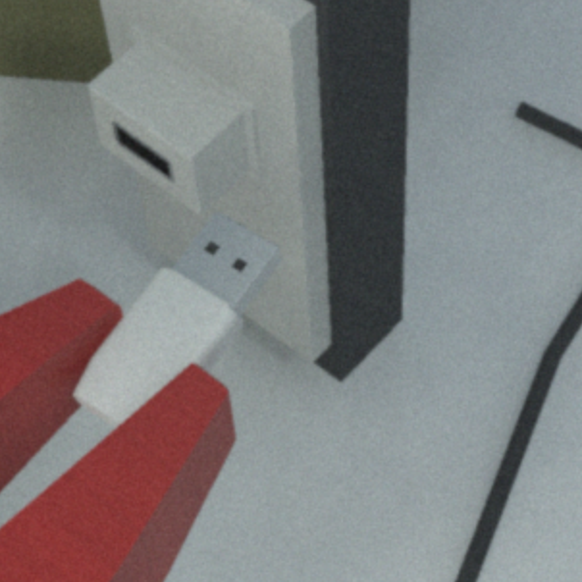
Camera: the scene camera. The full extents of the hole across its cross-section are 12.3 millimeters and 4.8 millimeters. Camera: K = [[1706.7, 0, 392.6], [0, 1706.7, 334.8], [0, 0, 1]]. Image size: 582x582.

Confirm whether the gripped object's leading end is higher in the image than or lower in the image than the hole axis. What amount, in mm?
Lower, 21.3 mm
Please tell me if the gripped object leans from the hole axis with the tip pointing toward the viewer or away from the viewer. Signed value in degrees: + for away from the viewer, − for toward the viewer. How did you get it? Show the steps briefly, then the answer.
If it were straight, the gripped object would be seen about 68° from end-on
It's seen about 75° from end-on
Its tail end leans 75 - 68 = 7° away from the viewer, so its tip points toward the viewer
Final answer: -7
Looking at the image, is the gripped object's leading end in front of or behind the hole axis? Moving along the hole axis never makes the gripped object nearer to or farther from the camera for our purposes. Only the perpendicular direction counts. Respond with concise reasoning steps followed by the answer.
Tip at (250, 234), hole at (143, 151)
Gap along the axis ≈ 9.3 mm
Pushed straight in, it lands at (290, 195)
Its miss has a component of 78.2 px toward the viewer
Scale that way ≈ 2.39 px/mm
Offset = 78.2 / 2.39 = 32.7 mm
Final answer: In front
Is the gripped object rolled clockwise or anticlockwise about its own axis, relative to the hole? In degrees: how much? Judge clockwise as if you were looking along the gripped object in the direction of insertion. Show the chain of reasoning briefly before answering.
Across its tip, its midline runs from (219, 215) to (281, 252)
Matched to the hole, that would run from (219, 215) to (281, 252)
So it's rolled about 0°
Final answer: 0°
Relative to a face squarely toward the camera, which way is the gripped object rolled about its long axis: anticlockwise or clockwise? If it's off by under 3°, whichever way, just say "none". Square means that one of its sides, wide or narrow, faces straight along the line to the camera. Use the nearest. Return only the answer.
Anticlockwise
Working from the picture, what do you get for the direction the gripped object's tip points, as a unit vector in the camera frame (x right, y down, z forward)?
[0.56, -0.78, 0.27]
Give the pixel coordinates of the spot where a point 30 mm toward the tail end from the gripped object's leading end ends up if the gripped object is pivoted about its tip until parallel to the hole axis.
(113, 365)
